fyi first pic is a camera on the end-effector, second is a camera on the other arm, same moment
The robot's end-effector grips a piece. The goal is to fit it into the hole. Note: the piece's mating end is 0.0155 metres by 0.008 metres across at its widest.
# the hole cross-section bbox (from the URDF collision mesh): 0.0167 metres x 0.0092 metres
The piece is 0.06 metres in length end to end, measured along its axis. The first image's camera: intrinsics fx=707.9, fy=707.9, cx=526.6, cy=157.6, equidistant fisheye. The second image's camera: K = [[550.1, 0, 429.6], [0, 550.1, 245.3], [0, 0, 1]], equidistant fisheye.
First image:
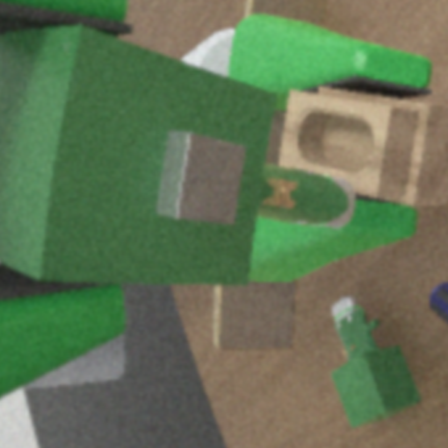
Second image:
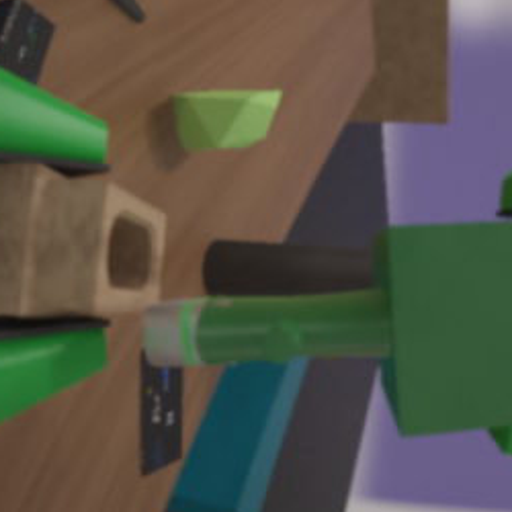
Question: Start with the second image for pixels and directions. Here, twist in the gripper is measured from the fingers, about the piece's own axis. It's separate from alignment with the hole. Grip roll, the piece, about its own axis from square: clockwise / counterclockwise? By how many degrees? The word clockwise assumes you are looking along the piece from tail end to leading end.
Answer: Clockwise, 4 degrees
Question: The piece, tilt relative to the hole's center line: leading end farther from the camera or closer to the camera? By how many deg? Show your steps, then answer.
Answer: If it were straight, the piece would be seen about 71° from end-on
It's seen about 71° from end-on
Its tail end leans 71 - 71 = 0°
Final answer: 0 degrees
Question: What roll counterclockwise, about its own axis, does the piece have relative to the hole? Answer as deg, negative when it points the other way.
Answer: 5
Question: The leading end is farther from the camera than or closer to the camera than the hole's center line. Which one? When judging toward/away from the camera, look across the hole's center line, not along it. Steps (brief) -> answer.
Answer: The second image: leading end at (161, 331), hole at (135, 256)
The first image: leading end at (318, 200), hole at (330, 141)
Let g be the gap along the axis, d the offset away from the second image's camera, and s the offset downward in the second image
s ≈ 9.8 mm
In the second image it looks 4.2 mm out along the axis: 0.92 g + 0.38 d - 0.03 s = 4.2
In the first image it looks 1.3 mm out along the axis: 0.62 g - 0.78 d + 0.07 s = 1.3
Solving: g = 3.9 mm, d = 2.3 mm
Final answer: Farther
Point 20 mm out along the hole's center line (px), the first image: (249, 134)
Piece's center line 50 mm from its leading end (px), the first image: (64, 154)
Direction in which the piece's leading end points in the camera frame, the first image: [0.35, 0.15, 0.92]
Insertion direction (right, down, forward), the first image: [0.38, 0.03, 0.92]
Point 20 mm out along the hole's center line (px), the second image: (277, 267)
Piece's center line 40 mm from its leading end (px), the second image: (452, 316)
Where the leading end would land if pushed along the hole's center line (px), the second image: (135, 328)
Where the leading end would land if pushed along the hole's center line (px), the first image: (333, 199)
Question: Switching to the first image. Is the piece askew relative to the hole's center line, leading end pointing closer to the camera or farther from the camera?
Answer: Farther
